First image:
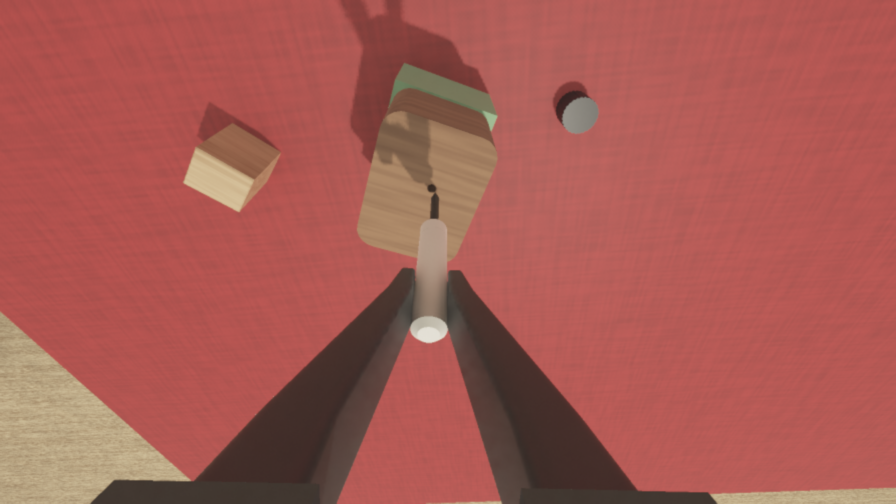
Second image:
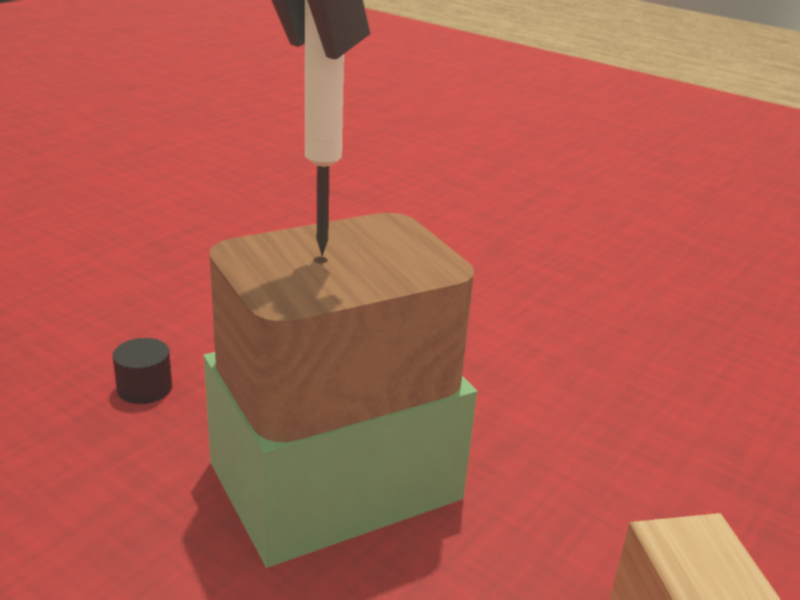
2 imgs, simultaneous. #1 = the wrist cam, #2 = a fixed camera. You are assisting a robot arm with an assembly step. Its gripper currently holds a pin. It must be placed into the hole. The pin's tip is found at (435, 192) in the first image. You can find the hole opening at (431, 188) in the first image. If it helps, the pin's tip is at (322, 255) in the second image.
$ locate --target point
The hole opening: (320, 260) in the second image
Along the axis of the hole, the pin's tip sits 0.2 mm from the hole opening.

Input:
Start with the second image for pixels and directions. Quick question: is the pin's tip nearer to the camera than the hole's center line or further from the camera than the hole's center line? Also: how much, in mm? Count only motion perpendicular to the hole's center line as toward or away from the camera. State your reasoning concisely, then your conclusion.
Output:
The second image: tip at (322, 255), hole at (320, 260)
The first image: tip at (435, 192), hole at (431, 188)
Let g be the gap along the axis, d the offset away from the second image's camera, and s the offset to the right in the second image
s ≈ 0.4 mm
In the second image it looks 1.4 mm out along the axis: 0.89 g + 0.47 d = 1.4
In the first image it looks 1.9 mm across the axis (right is positive): 0.79 d - 0.61 s = 1.9
Solving: g = 0.1 mm, d = 2.7 mm
=> Further, 2.7 mm
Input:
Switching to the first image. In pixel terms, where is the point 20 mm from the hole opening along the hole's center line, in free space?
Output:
(429, 210)
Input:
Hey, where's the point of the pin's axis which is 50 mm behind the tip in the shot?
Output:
(432, 259)
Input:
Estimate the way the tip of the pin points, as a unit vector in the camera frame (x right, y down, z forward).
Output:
[-0.01, -0.59, 0.81]
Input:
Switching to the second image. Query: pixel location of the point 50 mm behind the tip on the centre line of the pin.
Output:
(324, 89)
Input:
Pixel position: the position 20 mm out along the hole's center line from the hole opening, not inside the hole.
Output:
(321, 197)
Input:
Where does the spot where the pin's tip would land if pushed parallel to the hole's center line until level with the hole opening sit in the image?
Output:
(322, 255)
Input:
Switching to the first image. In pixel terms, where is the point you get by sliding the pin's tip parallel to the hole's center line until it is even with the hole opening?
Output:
(435, 192)
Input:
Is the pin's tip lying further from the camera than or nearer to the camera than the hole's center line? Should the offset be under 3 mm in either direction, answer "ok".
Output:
ok
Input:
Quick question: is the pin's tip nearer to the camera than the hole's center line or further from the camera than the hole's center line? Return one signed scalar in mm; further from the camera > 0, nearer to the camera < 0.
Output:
2.0
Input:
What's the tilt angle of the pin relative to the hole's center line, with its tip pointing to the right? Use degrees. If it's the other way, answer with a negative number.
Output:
0
